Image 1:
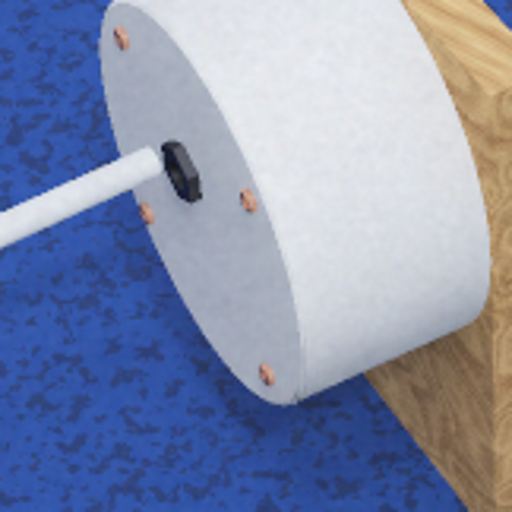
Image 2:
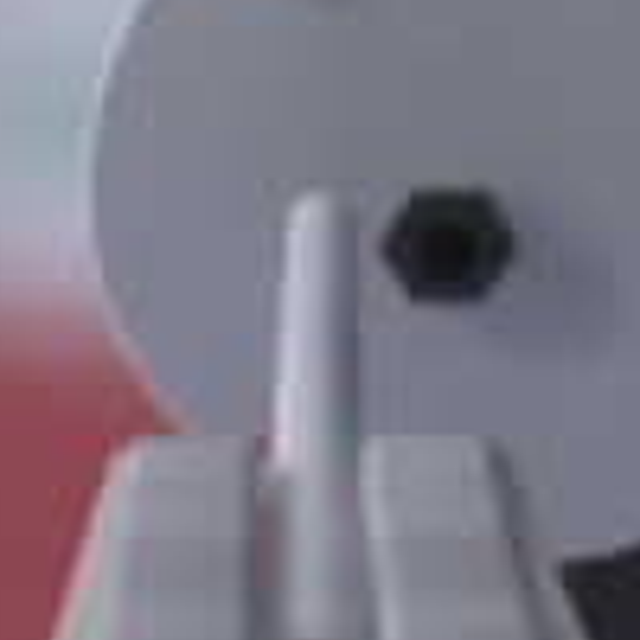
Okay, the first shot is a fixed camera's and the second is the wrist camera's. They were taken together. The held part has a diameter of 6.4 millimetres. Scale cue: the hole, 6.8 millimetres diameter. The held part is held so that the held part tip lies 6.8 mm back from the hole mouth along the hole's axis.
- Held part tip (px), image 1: (154, 160)
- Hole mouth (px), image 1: (176, 173)
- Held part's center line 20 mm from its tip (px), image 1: (66, 200)
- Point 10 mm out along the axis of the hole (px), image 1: (133, 191)
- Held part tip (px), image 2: (323, 223)
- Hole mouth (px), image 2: (448, 252)
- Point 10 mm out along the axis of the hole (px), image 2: (450, 295)
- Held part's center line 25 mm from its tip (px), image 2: (320, 342)
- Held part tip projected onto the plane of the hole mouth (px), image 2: (327, 196)
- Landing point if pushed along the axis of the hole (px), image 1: (184, 148)
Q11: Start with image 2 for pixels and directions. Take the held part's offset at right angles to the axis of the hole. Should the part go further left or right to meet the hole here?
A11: right
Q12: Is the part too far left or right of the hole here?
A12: left
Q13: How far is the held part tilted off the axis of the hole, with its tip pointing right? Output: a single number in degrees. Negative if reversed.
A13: -3
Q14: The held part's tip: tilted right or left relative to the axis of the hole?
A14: Left
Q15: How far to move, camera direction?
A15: 6.0 mm away from the camera.
